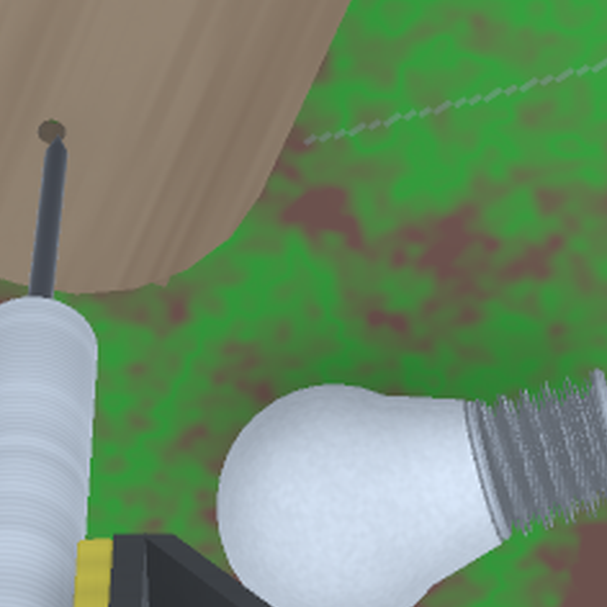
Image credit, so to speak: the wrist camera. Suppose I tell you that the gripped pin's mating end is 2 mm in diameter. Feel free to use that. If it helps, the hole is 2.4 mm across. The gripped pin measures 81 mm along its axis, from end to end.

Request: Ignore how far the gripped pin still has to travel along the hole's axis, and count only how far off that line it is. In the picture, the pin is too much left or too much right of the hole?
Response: Too much right

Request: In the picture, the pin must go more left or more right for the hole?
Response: More left
